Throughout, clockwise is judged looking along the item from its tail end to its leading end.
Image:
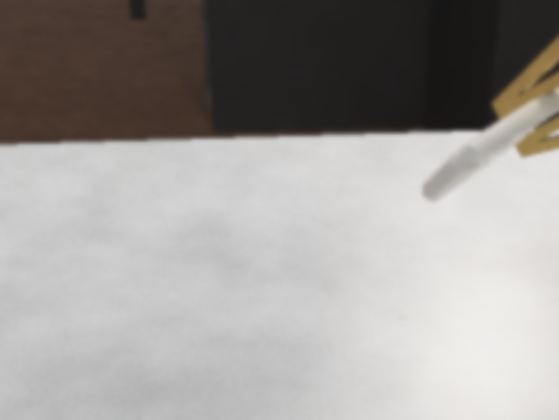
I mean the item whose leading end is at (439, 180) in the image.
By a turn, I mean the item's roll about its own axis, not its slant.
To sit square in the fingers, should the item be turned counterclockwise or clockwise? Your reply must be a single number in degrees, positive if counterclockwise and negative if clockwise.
11
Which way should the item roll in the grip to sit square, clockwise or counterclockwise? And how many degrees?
11 degrees counterclockwise
